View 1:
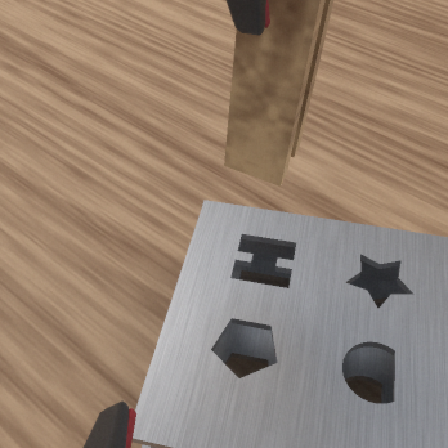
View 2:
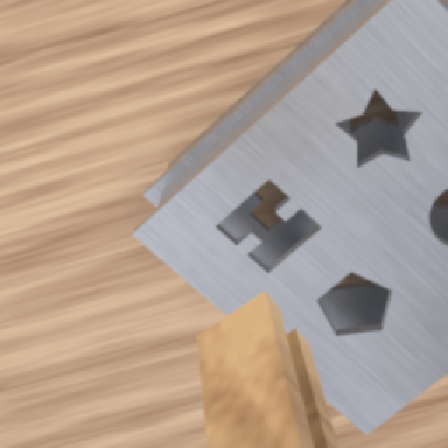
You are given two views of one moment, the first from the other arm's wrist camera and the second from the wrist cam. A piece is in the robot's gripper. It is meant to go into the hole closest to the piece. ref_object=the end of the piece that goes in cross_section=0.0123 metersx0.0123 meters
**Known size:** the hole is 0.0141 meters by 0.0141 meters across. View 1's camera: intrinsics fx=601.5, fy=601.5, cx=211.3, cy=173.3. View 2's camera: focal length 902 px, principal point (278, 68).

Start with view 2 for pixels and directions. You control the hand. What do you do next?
Swing the piece's back end 7.8° to the left, pivoting on its tip. Roll it 10.6° anticlockwise, as seen from its back end. Move the piece 2.2 mm to the right. Then slide it straight in.
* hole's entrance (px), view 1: (264, 260)
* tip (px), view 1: (262, 155)
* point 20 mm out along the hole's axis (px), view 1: (267, 205)
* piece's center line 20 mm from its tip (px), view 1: (274, 84)
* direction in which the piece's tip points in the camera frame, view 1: [-0.04, 0.62, 0.78]
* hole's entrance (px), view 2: (268, 227)
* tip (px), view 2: (253, 340)
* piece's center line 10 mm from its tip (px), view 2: (262, 384)
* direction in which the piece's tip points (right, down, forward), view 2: [-0.14, -0.34, 0.93]
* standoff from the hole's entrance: 33.6 mm
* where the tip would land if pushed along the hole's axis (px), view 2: (256, 228)
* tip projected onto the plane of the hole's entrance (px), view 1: (258, 254)
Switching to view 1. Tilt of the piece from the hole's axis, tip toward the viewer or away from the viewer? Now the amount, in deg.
6.4° away
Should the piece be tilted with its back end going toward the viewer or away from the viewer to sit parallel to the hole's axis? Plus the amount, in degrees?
6.4° away
